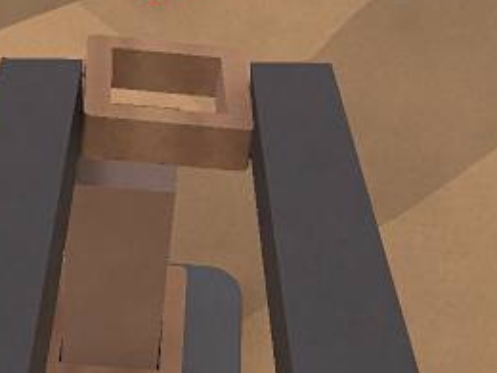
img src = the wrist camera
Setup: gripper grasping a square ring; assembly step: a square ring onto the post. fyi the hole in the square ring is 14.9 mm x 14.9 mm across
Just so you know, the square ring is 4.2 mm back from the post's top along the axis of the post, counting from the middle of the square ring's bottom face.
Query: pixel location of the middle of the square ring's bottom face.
(162, 120)
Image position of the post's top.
(125, 145)
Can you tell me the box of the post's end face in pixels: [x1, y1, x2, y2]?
[66, 100, 180, 192]
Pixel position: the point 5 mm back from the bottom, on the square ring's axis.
(166, 87)
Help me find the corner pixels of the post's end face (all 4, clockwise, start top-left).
(78, 100), (180, 108), (175, 192), (66, 183)
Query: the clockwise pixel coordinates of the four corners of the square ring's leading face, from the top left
(83, 73), (236, 87), (248, 173), (78, 158)
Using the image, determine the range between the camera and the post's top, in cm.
19.9 cm
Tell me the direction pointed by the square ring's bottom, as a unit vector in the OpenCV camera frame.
[-0.13, 0.93, 0.33]
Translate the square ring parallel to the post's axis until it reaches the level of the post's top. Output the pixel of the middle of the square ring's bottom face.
(160, 141)
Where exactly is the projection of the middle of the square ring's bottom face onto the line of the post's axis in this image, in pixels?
(126, 124)
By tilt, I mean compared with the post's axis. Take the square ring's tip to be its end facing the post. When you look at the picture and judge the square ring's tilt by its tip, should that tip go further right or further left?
The tip should go further right.
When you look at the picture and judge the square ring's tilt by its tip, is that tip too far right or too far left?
The tip is too far left.
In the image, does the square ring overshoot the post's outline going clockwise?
No.
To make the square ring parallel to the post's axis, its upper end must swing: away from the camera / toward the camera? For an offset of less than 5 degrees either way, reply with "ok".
toward
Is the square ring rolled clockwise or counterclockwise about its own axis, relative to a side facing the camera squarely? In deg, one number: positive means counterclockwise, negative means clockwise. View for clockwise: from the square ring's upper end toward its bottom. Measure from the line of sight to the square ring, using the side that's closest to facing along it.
5.4
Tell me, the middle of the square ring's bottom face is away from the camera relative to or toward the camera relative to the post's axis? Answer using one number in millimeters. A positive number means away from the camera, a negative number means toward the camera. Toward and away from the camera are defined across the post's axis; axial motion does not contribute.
1.1
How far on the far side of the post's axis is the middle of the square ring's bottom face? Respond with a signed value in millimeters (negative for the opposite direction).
1.1
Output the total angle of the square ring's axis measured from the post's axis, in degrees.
19.6
